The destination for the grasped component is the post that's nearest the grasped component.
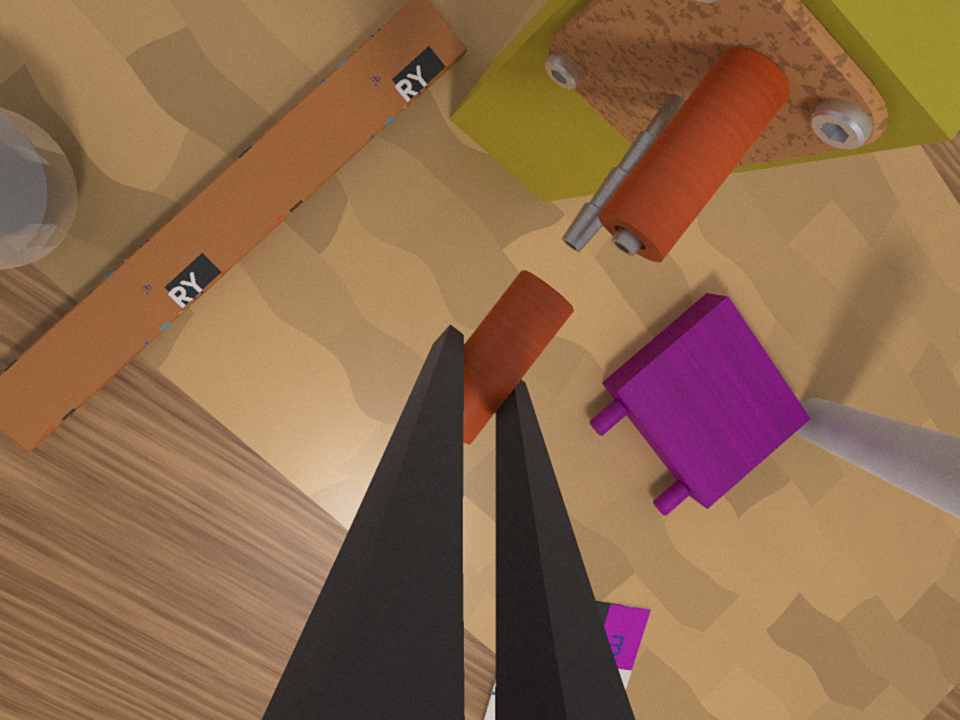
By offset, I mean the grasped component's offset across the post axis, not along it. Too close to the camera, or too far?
Too close.
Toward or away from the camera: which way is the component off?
Toward the camera
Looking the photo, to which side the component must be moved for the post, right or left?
Left
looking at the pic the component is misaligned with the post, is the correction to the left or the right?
to the left
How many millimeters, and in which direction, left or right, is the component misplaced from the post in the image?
1.5 mm, right
